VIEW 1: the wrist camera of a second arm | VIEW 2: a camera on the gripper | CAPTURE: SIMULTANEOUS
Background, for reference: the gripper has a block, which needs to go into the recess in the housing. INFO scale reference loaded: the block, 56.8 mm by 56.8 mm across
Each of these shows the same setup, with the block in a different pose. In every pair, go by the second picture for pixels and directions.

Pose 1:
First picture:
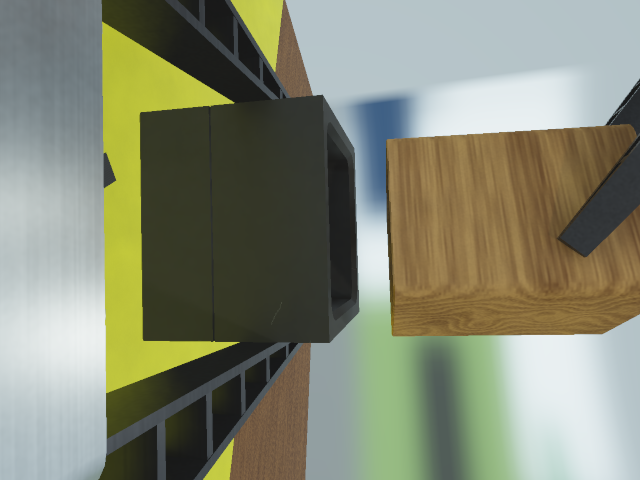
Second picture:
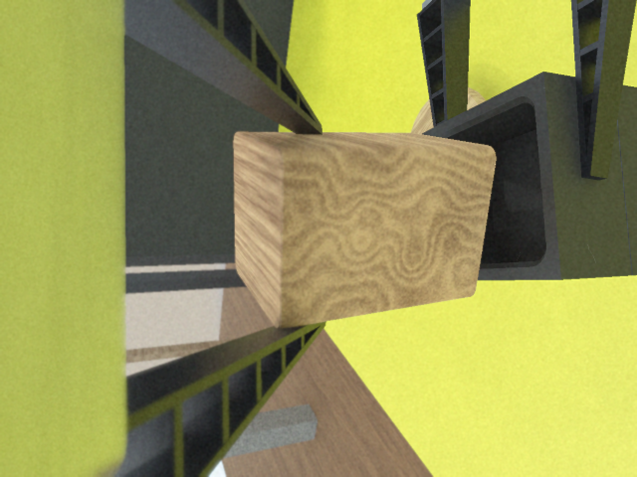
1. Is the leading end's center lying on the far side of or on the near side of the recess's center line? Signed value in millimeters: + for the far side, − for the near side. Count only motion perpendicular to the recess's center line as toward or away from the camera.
6.3

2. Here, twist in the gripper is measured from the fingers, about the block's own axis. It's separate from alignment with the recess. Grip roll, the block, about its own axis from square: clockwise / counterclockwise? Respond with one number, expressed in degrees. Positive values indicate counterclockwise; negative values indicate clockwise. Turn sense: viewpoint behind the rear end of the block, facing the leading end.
-19

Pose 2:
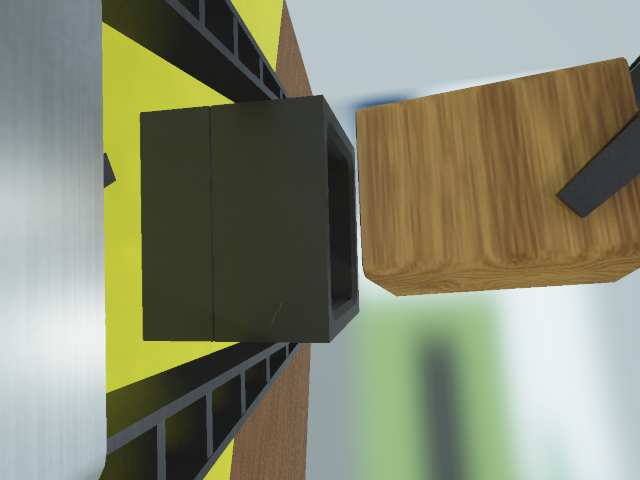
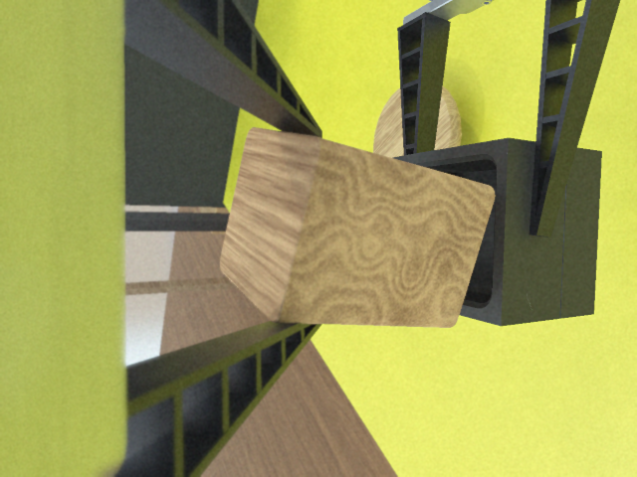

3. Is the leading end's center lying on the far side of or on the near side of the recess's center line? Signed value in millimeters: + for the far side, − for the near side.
-4.5

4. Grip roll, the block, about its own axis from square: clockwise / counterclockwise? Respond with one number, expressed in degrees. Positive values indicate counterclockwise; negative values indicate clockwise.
-17

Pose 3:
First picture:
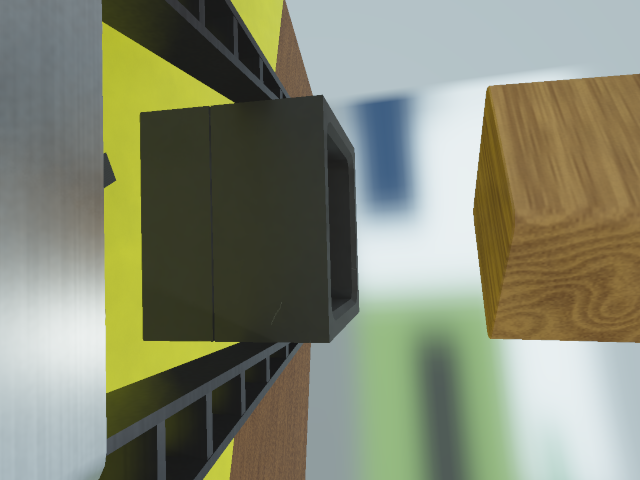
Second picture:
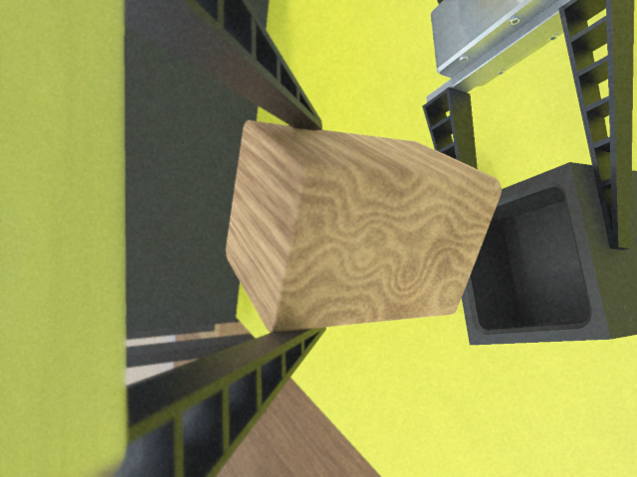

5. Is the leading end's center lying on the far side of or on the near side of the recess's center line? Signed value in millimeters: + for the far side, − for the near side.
3.6

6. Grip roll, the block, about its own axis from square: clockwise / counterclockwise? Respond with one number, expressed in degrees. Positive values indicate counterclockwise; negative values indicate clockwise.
-28
